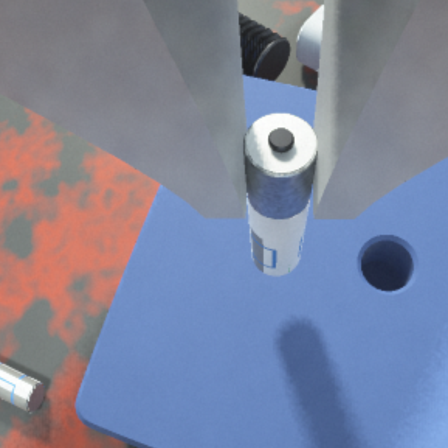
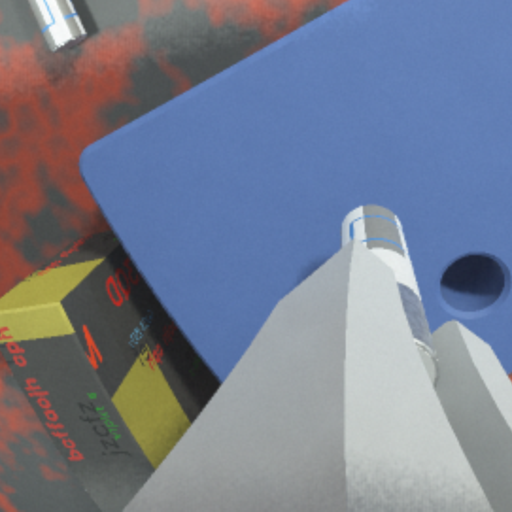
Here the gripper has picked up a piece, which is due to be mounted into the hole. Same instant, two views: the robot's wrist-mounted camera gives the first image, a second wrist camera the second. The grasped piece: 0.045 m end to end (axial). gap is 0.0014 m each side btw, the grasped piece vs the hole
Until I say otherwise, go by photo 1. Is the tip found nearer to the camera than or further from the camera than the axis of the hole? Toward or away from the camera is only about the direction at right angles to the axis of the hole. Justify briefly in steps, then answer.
Photo 1: tip at [276, 253], hole at [388, 264]
Photo 2: tip at [371, 232], hole at [473, 286]
Let g be the gap along the axis, d the offset away from photo 1's camera, and s the offset to the right in photo 1
s ≈ -25.4 mm
In photo 1 it looks -10.1 mm out along the axis: 0.38 g + 0.89 d + 0.25 s = -10.1
In photo 2 it looks -15.4 mm out along the axis: 0.46 g - 0.09 d + 0.88 s = -15.4
Solving: g = 13.2 mm, d = -9.8 mm
Answer: Nearer
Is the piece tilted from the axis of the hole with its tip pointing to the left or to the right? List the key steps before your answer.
Tip at [276, 253]
30 mm back along its center line: [278, 189]
If it were straight, that would be at [273, 189]
The difference has a component of 5.2 px to the right
At about 6.11 px/mm, that's 5.2 / 6.11 = 0.9 mm
Its tail end leans asin(0.9 / 30) = 2° that way, so its tip points to the left
Answer: Left
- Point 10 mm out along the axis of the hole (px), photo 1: [396, 249]
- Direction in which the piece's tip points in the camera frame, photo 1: [-0.02, 0.48, 0.88]
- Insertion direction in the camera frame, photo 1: [0.01, 0.48, 0.88]
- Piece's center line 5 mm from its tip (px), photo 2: [372, 243]
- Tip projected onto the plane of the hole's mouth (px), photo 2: [369, 208]
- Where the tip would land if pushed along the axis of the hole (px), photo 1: [276, 272]
